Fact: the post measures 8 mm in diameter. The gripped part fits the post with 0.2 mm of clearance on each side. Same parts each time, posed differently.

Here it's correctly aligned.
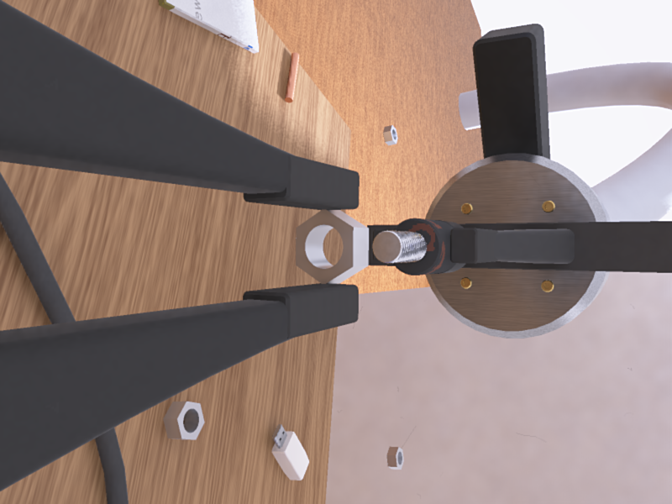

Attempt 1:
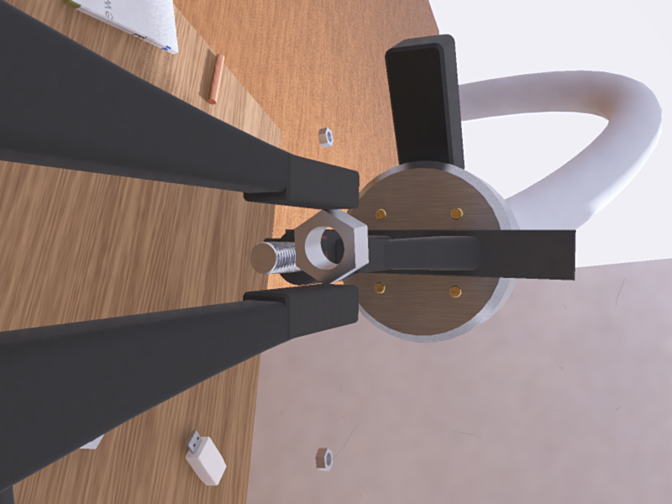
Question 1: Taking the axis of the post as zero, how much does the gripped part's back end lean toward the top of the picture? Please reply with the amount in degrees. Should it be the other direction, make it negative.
-7
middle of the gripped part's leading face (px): (339, 243)
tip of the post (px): (262, 258)

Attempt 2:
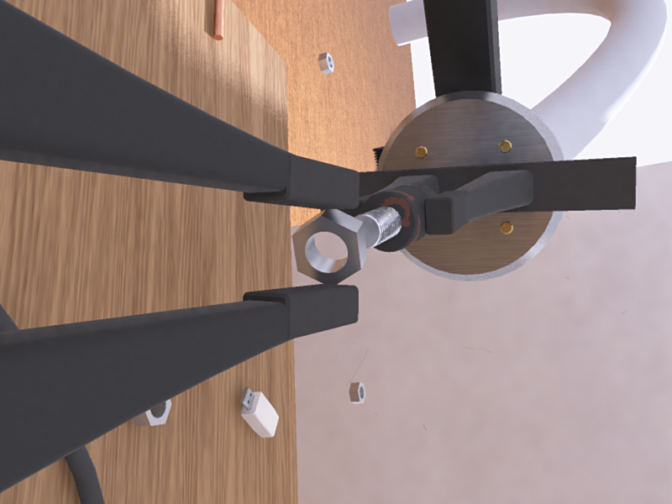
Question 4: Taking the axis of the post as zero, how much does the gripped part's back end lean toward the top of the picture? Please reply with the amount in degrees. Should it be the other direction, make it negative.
-13
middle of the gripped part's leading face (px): (334, 240)
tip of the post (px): (363, 231)
